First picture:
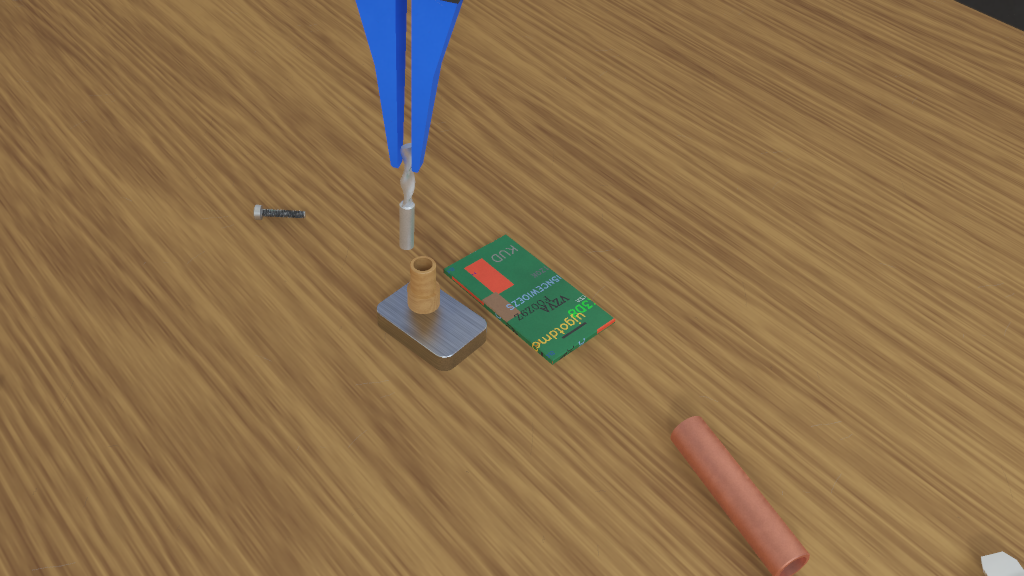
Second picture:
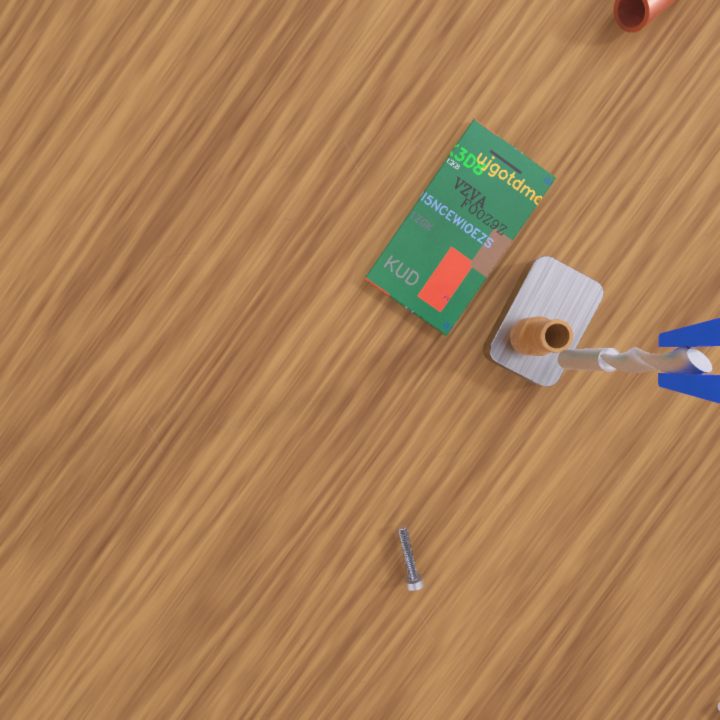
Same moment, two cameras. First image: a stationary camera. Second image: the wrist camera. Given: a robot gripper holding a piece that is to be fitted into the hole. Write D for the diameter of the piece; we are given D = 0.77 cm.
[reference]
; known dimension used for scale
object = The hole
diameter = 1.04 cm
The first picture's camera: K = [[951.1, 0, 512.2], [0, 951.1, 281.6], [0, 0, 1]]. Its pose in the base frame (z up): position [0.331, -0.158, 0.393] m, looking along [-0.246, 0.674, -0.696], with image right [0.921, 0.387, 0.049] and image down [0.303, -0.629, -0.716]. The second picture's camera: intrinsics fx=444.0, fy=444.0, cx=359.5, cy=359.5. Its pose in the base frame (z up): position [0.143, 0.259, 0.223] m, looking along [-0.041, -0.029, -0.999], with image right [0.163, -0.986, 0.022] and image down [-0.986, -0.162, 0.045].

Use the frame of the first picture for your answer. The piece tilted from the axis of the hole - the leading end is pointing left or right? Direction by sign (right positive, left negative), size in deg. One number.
-2
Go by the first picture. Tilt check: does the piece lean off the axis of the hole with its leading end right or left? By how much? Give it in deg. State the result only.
Left, 2 deg
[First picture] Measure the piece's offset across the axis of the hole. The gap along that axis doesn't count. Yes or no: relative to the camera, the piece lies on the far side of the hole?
Yes
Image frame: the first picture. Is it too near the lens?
No
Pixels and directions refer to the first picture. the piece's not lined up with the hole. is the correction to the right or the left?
to the right
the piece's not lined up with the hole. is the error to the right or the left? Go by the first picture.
to the left
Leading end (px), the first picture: (406, 246)
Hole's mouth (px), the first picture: (423, 264)
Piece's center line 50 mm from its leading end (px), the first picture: (407, 172)
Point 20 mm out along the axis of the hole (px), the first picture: (422, 236)
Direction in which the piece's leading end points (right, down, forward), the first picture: [-0.09, 0.71, 0.70]
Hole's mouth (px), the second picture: (557, 336)
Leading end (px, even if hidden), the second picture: (566, 359)
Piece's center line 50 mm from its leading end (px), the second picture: (653, 360)
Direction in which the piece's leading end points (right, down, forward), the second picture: [-0.02, -0.01, 1.00]
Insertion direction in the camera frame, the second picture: [-0.02, -0.05, 1.00]
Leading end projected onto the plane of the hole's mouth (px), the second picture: (554, 358)
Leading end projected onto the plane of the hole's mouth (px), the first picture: (407, 260)
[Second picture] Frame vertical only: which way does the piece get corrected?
Toward the top
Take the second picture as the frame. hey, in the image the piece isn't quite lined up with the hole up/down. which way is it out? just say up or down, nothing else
down
